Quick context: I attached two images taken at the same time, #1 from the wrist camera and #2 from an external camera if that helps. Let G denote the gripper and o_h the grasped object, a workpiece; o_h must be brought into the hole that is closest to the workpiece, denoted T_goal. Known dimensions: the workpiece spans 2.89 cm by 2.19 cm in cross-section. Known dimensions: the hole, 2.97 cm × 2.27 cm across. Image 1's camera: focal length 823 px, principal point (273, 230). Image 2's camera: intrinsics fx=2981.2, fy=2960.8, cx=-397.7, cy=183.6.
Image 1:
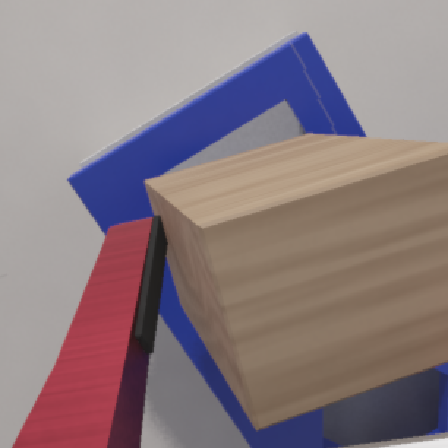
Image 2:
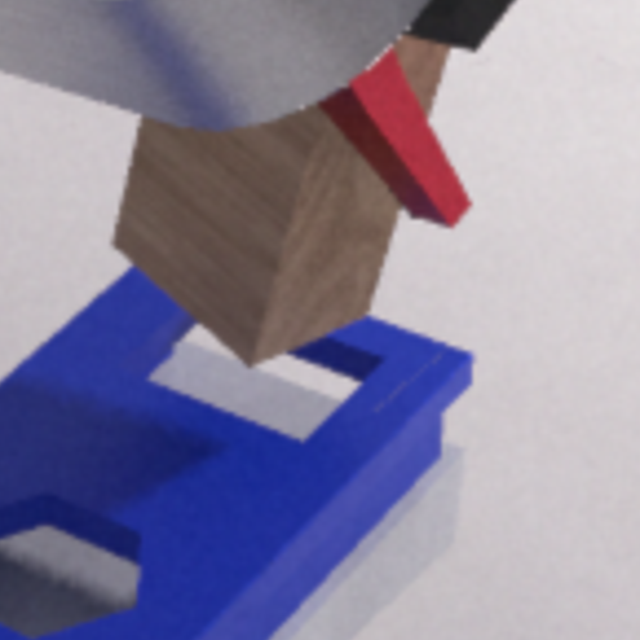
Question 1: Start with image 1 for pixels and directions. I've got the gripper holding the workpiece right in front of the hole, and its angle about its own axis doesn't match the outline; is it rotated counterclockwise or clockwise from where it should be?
It's rotated 16.7° clockwise from where it should be.

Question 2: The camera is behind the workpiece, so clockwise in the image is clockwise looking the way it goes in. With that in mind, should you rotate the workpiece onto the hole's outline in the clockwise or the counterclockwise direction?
Rotate it in the counterclockwise direction.

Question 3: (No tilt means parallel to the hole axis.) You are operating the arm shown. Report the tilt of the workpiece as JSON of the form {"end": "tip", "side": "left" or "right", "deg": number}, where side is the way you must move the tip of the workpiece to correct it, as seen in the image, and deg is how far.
{"end": "tip", "side": "right", "deg": 8.9}

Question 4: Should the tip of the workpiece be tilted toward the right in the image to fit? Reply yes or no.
yes

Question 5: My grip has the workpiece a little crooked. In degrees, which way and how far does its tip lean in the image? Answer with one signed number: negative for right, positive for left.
8.9°

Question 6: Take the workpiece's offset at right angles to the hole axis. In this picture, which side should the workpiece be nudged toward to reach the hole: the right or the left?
It should be nudged toward the right.

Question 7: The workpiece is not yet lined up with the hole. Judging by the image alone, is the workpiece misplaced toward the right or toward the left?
Toward the left

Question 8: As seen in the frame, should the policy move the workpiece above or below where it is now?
Above

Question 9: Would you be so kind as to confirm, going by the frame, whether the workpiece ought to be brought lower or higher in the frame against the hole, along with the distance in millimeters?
Higher, 2 mm

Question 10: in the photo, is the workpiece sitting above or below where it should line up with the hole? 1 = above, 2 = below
2

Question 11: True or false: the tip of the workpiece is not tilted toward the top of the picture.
True

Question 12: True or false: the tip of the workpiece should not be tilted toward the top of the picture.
False
